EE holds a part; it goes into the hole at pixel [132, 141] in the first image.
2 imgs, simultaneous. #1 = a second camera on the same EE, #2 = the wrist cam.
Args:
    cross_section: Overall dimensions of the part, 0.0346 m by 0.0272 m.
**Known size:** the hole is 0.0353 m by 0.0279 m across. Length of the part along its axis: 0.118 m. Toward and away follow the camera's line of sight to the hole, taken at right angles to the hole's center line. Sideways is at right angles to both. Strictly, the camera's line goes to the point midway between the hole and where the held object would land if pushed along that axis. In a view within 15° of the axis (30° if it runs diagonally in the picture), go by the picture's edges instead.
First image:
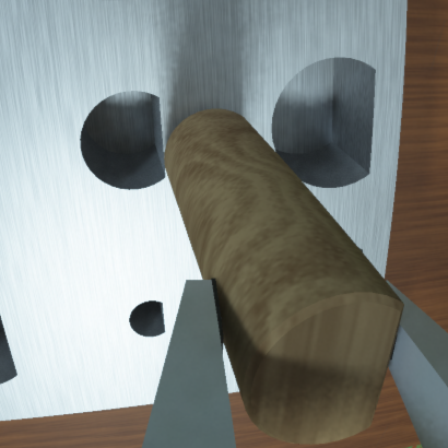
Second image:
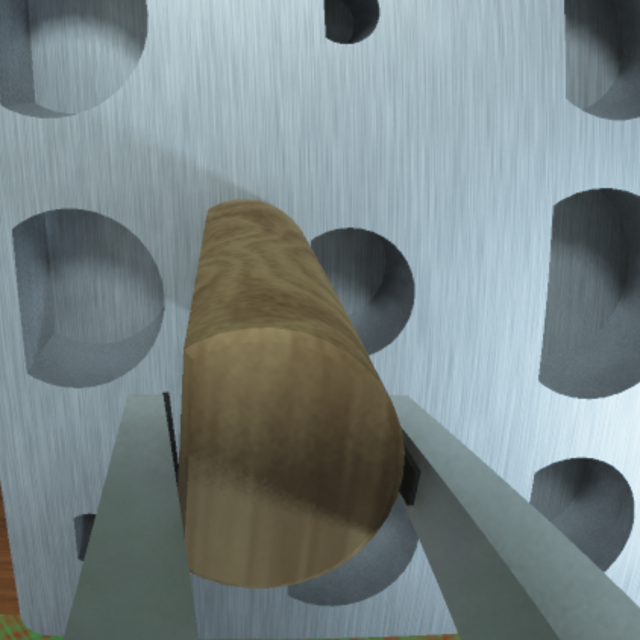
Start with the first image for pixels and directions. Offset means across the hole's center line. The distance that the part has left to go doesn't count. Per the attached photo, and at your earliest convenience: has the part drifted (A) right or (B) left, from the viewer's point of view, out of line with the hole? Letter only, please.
A
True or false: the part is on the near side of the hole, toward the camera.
False
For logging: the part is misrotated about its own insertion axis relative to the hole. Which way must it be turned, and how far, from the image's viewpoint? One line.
counterclockwise 4 degrees
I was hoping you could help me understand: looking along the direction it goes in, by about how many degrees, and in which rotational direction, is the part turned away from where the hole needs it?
4° clockwise
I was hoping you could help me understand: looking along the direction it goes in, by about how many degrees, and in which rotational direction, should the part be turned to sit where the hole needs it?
4° counterclockwise
